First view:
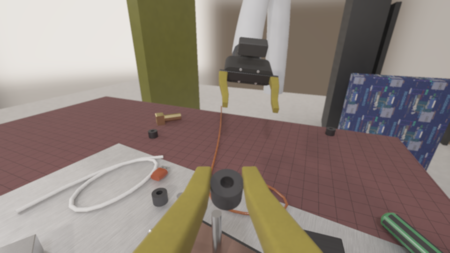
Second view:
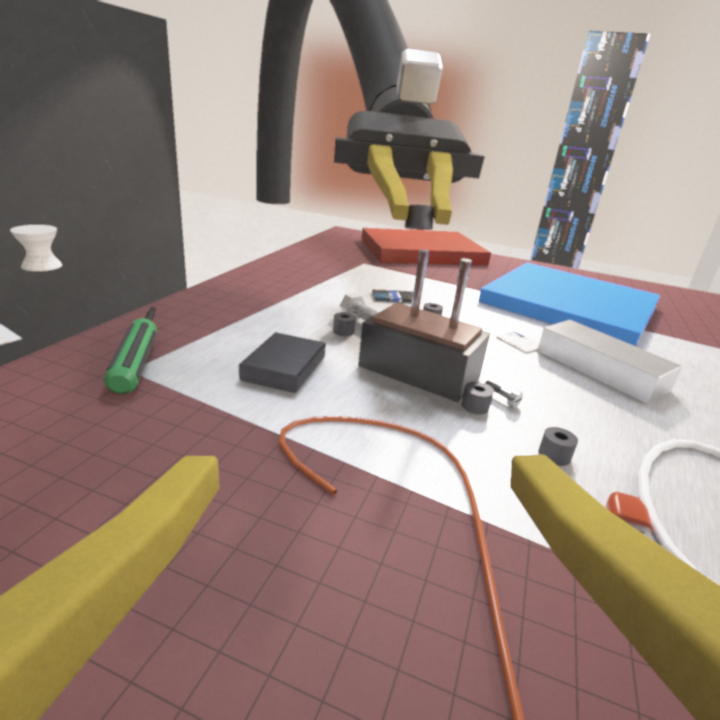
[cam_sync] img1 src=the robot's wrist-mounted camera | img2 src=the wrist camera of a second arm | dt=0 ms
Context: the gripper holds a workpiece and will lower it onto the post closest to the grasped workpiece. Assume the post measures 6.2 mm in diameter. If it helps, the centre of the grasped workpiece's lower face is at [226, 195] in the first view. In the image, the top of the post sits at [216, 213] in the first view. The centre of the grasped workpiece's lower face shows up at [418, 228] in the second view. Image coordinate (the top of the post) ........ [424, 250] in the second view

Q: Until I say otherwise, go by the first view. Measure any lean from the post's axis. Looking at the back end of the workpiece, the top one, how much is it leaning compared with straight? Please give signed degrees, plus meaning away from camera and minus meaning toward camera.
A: -17°
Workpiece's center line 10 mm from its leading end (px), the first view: [226, 185]
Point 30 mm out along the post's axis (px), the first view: [216, 171]
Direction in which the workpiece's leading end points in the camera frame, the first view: [-0.02, 0.77, 0.64]
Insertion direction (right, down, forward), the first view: [-0.01, 0.92, 0.39]
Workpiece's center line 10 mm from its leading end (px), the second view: [419, 212]
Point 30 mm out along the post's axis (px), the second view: [431, 201]
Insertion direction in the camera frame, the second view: [-0.09, 0.88, 0.46]
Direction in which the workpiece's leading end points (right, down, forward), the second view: [-0.06, 0.98, 0.19]
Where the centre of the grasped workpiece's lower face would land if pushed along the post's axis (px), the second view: [415, 249]
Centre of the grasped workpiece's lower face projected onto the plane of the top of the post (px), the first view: [226, 213]

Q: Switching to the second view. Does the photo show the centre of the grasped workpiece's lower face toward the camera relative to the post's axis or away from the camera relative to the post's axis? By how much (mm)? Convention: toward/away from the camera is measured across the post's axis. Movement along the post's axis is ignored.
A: Toward, 1.0 mm

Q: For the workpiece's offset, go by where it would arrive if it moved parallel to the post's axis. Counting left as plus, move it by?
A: -5.6 mm

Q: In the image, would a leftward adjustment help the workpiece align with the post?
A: No
